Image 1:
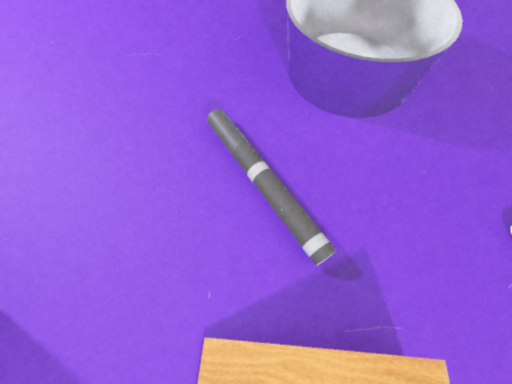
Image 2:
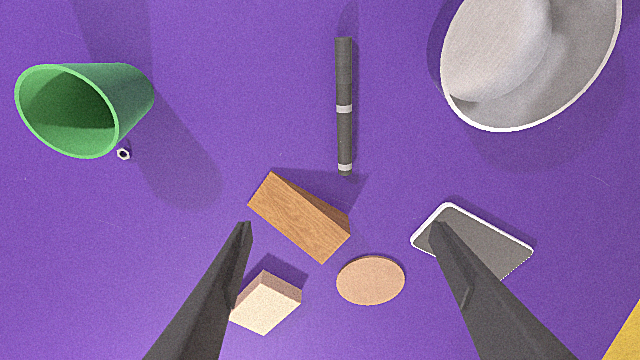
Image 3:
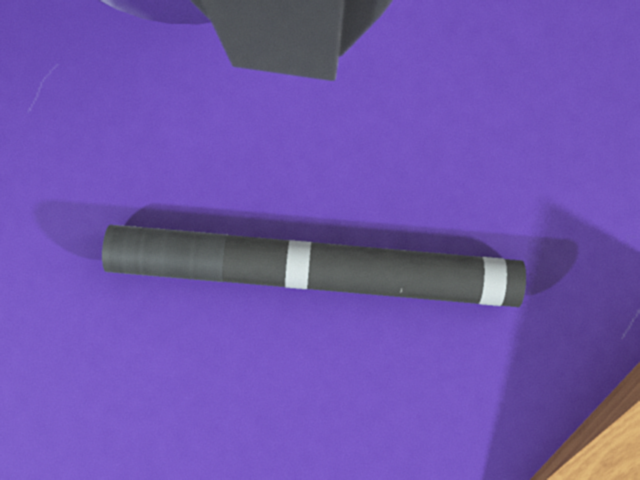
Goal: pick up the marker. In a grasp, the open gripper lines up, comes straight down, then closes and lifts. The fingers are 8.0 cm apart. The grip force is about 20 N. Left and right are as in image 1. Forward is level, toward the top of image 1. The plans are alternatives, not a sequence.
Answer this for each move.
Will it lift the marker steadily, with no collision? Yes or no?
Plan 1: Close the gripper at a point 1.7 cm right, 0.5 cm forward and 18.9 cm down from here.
No
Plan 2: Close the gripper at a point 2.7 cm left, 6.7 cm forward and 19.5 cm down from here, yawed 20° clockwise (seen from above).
No
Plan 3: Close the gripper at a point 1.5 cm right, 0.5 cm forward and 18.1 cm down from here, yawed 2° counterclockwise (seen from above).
No
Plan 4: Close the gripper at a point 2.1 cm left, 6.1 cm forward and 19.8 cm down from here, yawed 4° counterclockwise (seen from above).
Yes
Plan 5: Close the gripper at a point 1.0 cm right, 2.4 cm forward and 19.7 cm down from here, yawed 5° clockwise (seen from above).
Yes
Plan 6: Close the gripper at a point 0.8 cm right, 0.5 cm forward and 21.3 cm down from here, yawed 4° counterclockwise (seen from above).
No
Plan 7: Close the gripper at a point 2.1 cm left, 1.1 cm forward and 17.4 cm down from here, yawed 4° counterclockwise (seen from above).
No
